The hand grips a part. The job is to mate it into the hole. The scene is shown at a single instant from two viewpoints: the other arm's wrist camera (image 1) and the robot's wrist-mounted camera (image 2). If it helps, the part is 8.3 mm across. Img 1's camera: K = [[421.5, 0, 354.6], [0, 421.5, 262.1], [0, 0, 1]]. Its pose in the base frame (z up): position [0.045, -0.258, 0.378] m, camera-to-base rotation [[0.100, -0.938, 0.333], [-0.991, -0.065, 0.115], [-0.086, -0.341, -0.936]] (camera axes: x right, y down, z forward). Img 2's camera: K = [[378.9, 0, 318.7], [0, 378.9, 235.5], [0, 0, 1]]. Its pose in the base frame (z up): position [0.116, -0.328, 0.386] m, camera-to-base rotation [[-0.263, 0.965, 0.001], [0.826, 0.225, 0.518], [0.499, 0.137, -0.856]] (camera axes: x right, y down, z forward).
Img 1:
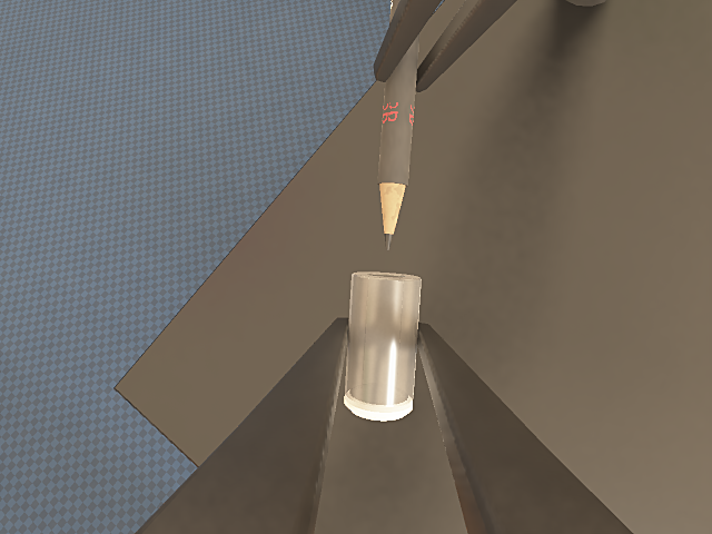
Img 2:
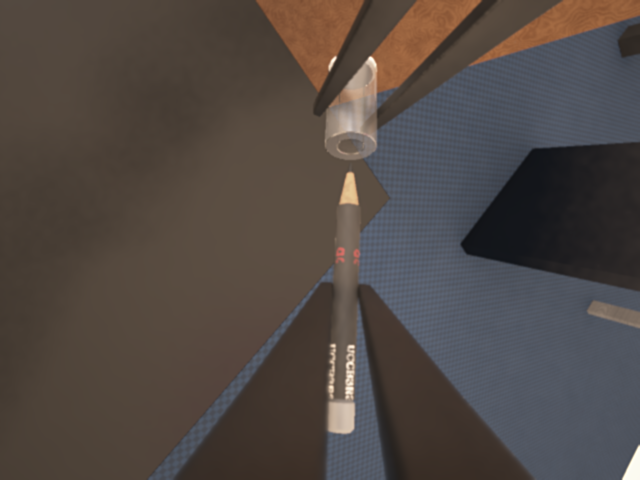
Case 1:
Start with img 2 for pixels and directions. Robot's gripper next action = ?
It's lined up and straight, so push it straight in.
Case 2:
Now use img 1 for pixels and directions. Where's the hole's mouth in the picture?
(386, 275)
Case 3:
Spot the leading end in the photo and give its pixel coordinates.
(387, 250)
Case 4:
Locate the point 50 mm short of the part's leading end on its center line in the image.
(402, 63)
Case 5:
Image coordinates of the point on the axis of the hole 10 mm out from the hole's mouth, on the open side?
(388, 238)
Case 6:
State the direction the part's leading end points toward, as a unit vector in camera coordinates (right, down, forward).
[-0.07, 1.00, 0.05]
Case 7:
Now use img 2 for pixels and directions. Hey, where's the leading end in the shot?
(350, 163)
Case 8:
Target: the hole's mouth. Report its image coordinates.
(350, 147)
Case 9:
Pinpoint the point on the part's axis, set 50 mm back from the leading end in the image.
(344, 300)
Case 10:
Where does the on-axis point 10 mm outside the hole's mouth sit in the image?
(350, 170)
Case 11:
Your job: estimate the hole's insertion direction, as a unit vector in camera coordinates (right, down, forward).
[0.05, -0.94, 0.33]
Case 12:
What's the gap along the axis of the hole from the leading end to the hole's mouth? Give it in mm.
6.9 mm
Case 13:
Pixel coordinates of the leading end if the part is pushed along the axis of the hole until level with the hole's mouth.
(351, 147)
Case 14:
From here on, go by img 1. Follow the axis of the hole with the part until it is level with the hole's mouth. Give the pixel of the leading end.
(386, 275)
